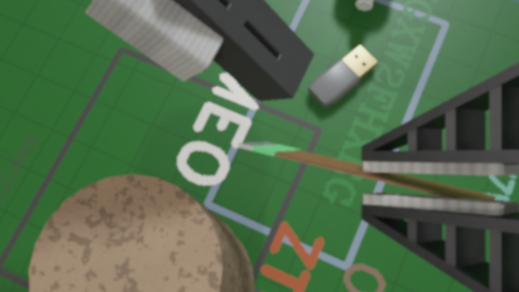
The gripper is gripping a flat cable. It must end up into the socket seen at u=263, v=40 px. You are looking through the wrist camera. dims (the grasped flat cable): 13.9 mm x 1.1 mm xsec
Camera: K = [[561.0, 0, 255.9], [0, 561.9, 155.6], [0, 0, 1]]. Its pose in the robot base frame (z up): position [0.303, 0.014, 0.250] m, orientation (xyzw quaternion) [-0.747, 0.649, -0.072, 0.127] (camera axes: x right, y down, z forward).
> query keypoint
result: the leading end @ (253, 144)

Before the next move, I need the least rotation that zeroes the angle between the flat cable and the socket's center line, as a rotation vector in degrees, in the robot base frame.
[-22, 6, 2]

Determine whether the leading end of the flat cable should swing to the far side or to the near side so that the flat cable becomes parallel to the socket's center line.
far side

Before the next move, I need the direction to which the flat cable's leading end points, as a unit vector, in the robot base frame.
[0.21, 0.91, -0.36]

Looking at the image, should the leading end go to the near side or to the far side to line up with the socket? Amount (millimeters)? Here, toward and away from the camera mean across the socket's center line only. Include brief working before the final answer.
Leading end at (253, 144), socket at (263, 40)
Gap along the axis ≈ 10.5 mm
Pushed straight in, it lands at (227, 144)
Its miss has a component of 46.5 px to the near side
Scale that way ≈ 2.85 px/mm
Offset = 46.5 / 2.85 = 16.3 mm
=> far side, 16.3 mm

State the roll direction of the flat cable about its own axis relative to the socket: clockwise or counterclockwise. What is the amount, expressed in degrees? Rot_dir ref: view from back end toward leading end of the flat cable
counterclockwise, 32°

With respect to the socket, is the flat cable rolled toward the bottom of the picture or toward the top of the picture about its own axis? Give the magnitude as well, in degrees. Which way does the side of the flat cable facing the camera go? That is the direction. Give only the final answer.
down, 32°

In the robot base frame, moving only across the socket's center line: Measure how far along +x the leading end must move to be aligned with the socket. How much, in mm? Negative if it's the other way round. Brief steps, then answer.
Move toward the bottom of the picture ≈ -26.9 mm, along [-0.89, -0.22, -0.40]
Move to the far side ≈ 16.3 mm, along [0.43, -0.67, -0.61]
x: -26.9 × -0.89 + 16.3 × 0.43 = 31.0 mm
=> 31.0

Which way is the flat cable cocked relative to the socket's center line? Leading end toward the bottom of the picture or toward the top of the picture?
up

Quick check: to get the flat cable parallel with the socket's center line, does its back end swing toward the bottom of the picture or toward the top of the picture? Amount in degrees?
up, 14°

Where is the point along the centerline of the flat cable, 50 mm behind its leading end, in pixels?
(456, 193)

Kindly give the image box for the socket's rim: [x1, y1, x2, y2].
[244, 20, 280, 59]

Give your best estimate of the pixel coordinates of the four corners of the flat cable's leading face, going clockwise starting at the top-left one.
(238, 142), (267, 141), (266, 145), (238, 147)

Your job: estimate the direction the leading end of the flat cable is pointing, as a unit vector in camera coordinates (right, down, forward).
[-0.85, -0.21, 0.49]

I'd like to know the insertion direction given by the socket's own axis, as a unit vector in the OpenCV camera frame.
[-0.64, -0.02, 0.77]

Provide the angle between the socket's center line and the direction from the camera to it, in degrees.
42°

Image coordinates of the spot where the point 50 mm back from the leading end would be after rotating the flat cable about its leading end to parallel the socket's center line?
(427, 145)

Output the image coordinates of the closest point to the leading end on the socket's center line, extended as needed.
(289, 34)

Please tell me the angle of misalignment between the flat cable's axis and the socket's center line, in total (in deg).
23°
